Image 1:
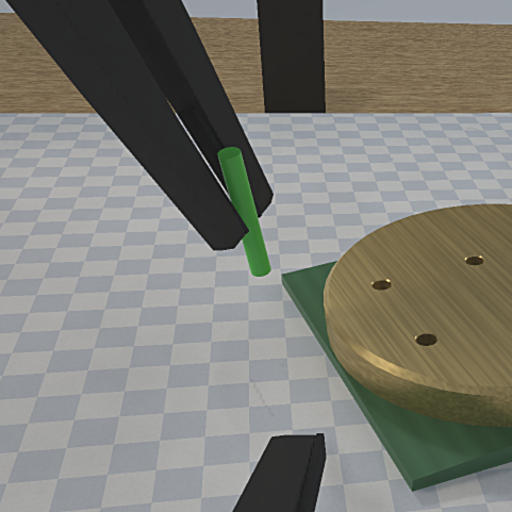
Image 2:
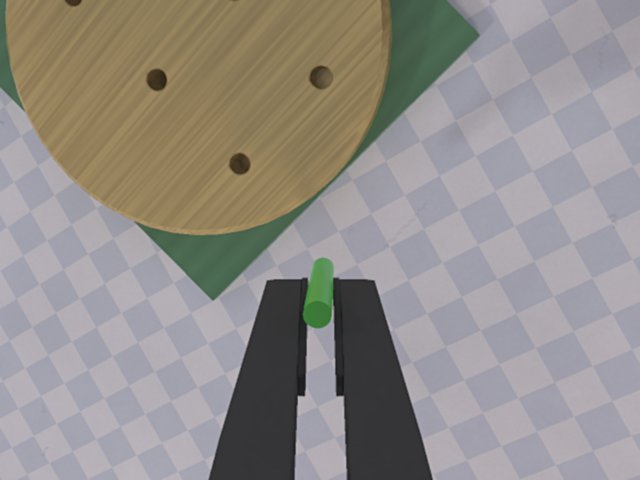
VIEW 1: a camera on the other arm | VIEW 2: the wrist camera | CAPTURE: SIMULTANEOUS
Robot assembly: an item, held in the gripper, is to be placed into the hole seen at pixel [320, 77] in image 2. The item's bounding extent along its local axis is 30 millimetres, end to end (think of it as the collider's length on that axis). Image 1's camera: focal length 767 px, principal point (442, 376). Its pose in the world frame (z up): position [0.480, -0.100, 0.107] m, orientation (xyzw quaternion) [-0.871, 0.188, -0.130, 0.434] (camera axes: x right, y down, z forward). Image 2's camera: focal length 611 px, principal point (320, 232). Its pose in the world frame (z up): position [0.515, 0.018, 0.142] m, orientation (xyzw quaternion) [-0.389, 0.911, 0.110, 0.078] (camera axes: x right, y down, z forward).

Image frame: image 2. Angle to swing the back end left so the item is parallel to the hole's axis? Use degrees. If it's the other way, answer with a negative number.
+7.8

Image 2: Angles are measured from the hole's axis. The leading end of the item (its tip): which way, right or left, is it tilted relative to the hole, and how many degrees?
Left, 7.8°

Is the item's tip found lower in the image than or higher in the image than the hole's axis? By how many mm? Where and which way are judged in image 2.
38.9 mm lower
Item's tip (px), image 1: (261, 270)
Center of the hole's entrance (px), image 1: (426, 338)
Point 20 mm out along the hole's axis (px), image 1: (424, 261)
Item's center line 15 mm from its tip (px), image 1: (245, 214)
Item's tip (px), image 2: (323, 268)
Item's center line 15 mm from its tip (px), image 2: (320, 288)
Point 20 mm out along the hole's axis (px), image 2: (301, 72)
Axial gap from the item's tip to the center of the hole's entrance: 12.2 mm
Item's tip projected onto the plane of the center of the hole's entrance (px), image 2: (332, 254)
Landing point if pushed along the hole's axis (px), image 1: (269, 315)
